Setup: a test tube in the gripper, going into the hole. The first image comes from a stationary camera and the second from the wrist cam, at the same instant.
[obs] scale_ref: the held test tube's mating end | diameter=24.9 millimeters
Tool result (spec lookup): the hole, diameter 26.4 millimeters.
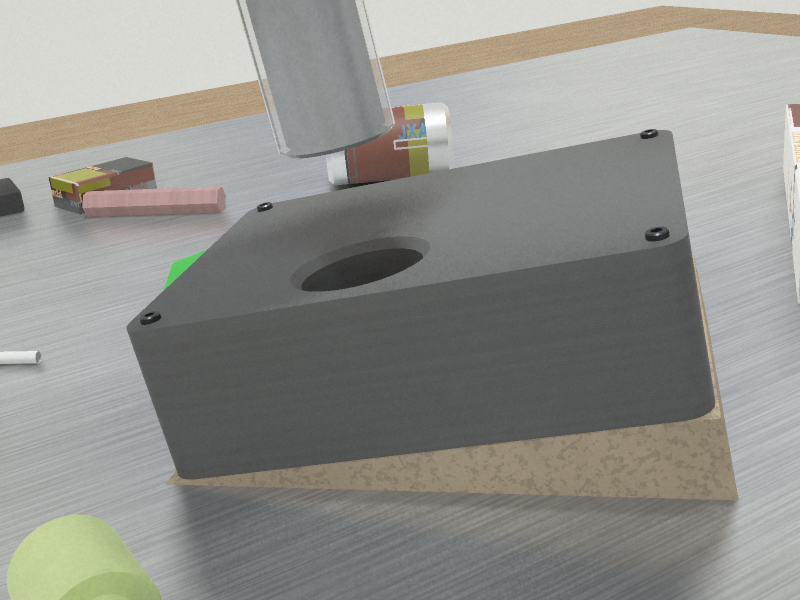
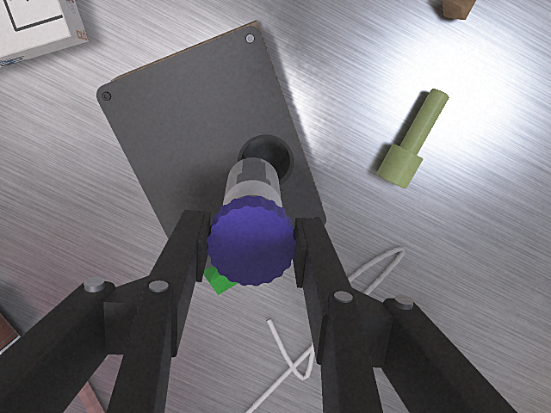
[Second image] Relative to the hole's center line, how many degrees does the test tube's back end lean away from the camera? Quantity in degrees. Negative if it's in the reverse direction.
0
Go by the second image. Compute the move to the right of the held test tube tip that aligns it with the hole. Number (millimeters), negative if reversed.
7
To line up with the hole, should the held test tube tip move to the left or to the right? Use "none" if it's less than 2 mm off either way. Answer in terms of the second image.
right
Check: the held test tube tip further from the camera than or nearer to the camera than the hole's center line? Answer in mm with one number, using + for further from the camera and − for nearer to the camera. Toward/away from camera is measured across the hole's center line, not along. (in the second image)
2
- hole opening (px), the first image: [359, 262]
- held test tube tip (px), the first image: [337, 141]
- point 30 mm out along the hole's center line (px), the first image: [322, 123]
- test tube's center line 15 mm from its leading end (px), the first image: [319, 70]
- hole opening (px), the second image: [265, 162]
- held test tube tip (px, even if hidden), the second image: [253, 181]
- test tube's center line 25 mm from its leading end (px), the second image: [252, 199]
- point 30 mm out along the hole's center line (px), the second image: [266, 180]
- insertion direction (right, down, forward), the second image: [-0.03, -0.38, 0.93]
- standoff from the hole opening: 25 mm
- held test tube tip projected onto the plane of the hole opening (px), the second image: [253, 167]
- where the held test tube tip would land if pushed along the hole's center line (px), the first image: [367, 251]
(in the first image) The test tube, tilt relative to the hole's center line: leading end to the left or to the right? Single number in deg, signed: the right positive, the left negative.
0
